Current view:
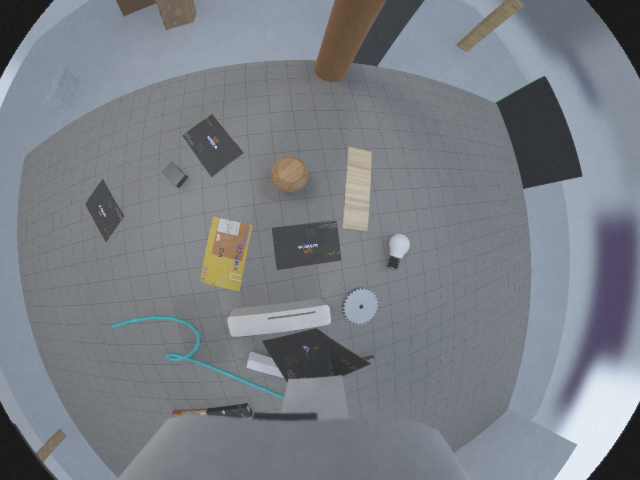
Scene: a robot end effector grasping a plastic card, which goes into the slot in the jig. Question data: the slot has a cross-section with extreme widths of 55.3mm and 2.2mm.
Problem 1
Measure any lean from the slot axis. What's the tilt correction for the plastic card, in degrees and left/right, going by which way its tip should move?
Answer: 14° right
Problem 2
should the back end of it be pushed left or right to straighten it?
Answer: left
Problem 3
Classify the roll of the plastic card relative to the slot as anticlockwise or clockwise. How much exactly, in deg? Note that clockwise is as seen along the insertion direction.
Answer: 0°
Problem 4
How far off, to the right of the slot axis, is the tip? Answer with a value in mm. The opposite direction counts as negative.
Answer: -7
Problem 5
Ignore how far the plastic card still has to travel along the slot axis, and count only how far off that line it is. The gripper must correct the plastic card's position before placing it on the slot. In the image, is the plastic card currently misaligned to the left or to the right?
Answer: To the left
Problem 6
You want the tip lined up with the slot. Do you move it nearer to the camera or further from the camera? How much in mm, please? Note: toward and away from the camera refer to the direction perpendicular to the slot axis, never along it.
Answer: Nearer, 2 mm
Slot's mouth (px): (292, 315)
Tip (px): (289, 334)
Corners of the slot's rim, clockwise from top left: (268, 317), (315, 311), (315, 313), (268, 319)
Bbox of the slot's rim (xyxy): [268, 311, 315, 319]
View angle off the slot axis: 19°
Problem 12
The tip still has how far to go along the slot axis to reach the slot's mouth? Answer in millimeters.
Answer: Hard to tell at this size: about 35 to 63 mm. A closer look would help.
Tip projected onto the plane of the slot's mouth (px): (286, 318)
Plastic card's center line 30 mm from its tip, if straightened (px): (293, 348)
